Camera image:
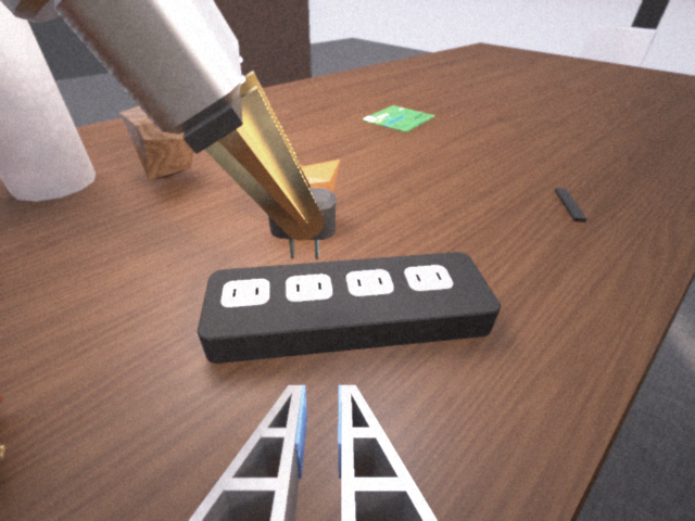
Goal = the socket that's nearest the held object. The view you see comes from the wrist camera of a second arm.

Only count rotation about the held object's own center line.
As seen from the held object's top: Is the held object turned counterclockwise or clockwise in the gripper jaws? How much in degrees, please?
14° clockwise

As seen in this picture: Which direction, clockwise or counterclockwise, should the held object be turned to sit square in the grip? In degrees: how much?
14° counterclockwise

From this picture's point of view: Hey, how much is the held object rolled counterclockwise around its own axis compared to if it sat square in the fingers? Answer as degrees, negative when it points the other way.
-14

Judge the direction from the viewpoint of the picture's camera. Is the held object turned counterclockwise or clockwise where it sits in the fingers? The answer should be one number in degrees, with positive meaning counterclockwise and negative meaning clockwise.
-14
